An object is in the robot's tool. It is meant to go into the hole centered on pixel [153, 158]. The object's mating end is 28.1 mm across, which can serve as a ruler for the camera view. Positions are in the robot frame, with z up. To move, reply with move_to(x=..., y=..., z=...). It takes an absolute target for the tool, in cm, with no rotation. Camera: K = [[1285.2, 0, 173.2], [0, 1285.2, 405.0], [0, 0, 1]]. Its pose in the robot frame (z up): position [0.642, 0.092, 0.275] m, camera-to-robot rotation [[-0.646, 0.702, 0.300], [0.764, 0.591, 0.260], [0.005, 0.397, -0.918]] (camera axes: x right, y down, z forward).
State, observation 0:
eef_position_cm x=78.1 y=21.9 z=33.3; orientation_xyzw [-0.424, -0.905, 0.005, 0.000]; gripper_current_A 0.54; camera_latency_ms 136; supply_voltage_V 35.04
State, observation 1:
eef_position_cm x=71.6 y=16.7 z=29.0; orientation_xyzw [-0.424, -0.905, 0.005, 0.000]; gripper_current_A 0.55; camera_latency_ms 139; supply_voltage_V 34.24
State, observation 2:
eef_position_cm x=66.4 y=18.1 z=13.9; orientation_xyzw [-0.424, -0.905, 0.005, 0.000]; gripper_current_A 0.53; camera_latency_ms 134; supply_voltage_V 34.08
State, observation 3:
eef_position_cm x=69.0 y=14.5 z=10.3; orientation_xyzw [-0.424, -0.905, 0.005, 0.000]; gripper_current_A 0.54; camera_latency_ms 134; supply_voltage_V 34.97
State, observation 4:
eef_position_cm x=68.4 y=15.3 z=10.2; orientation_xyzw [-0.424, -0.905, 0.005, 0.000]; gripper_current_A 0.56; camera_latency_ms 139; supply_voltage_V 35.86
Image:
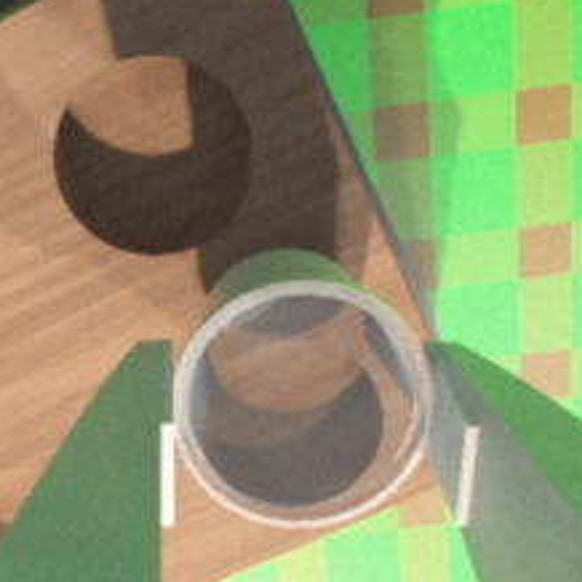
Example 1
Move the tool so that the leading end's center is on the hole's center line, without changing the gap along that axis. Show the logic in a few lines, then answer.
Now at x=68.4 y=15.3 z=10.2
Move by x=-0.6 y=-3.4 z=0.0
x: 68.4 - 0.6 = 67.8
y: 15.3 - 3.4 = 11.9
z: 10.2 + 0.0 = 10.2
Final answer: move_to(x=67.8, y=11.9, z=10.2)
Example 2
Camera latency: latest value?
139 ms
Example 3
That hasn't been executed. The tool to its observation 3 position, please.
move_to(x=69.0, y=14.5, z=10.3)
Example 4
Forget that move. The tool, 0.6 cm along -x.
move_to(x=67.8, y=15.3, z=10.2)
